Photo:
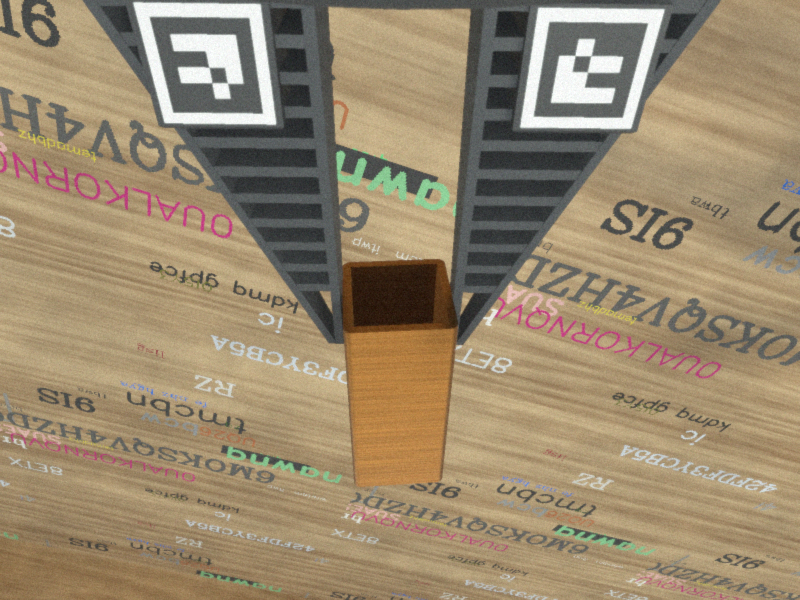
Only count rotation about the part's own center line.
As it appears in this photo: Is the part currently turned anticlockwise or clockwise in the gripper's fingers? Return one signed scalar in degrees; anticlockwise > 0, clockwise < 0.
+5
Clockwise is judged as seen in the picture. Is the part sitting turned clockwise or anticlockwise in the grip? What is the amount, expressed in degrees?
anticlockwise, 5 degrees
